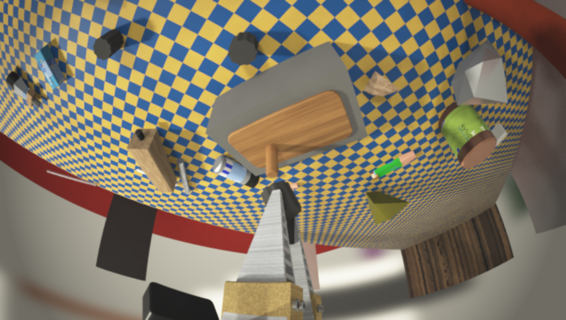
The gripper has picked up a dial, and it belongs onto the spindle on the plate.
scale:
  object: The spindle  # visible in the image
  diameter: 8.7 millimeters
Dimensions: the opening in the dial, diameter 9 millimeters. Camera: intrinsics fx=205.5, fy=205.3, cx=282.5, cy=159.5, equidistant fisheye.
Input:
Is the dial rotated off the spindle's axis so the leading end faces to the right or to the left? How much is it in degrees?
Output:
20° left

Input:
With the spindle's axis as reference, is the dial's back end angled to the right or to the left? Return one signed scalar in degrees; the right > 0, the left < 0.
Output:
+20

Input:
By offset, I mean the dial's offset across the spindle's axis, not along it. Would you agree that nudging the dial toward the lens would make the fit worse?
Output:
Yes

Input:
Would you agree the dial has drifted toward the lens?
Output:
Yes

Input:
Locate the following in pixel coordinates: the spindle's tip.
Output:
(272, 174)

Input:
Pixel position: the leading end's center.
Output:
(275, 190)

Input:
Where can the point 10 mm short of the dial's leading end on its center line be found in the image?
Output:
(281, 203)

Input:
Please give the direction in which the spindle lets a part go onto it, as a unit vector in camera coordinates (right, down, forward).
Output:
[-0.06, -0.79, 0.60]

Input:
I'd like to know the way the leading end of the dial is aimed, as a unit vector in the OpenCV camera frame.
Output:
[-0.40, -0.72, 0.56]

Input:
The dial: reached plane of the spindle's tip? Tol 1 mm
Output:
No

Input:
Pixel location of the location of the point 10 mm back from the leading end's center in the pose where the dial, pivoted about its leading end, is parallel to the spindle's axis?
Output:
(275, 204)

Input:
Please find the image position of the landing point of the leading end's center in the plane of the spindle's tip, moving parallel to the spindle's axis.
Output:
(274, 172)
